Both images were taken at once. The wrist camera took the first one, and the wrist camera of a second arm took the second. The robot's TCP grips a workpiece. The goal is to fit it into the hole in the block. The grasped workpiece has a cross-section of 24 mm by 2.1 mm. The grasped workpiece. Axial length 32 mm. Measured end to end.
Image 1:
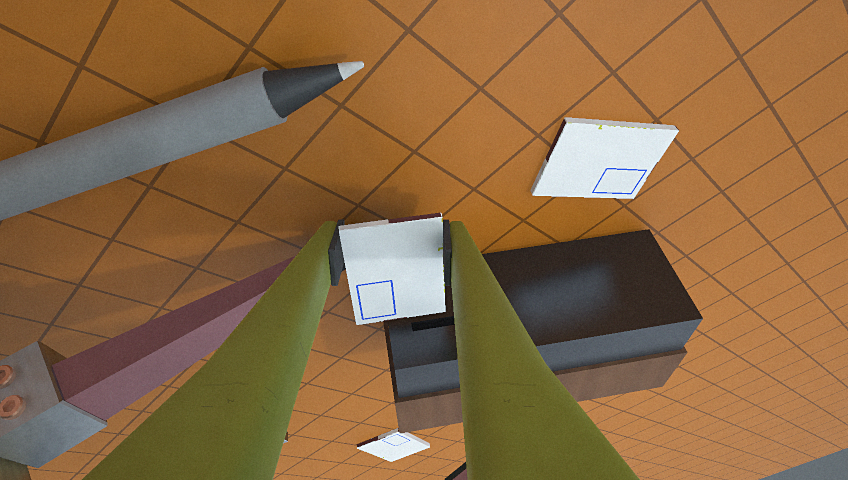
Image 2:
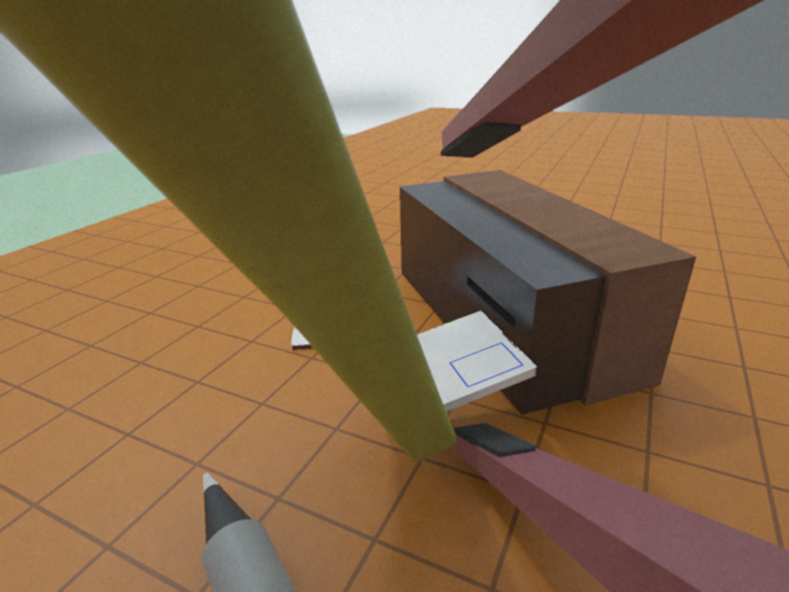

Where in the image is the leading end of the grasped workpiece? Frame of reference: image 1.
(400, 316)

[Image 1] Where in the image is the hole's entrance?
(456, 319)

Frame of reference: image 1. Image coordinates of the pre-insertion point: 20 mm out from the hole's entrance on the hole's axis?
(458, 276)

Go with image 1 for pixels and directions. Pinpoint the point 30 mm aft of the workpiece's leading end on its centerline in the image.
(391, 228)

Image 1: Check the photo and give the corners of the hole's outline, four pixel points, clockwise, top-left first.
(411, 322), (498, 308), (501, 317), (412, 331)

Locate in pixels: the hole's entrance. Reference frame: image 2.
(489, 300)

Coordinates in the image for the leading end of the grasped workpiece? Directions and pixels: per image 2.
(507, 340)

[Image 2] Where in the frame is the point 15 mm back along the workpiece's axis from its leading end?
(445, 363)

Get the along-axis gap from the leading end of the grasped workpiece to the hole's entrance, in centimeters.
0.35 cm

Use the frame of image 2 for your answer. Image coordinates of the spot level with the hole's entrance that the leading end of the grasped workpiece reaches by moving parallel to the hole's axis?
(520, 336)

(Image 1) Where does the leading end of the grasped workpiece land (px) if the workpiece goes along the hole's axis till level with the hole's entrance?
(401, 322)

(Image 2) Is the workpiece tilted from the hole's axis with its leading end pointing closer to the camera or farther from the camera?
Closer

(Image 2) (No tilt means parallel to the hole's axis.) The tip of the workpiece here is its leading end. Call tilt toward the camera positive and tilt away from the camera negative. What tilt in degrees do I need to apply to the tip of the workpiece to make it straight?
-6°

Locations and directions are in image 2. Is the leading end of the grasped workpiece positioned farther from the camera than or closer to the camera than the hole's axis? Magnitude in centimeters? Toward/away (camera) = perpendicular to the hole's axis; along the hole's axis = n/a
Closer, 1.13 cm

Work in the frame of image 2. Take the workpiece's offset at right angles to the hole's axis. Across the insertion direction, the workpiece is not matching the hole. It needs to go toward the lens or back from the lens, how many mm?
Back from the lens, 11.3 mm.

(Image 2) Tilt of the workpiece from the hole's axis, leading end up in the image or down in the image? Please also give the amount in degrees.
Up, 8°

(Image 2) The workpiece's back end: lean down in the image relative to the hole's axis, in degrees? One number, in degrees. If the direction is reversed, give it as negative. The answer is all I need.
8

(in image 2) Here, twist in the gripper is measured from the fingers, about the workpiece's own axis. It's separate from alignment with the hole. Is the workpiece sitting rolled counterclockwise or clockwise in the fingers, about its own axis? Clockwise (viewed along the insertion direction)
Counterclockwise
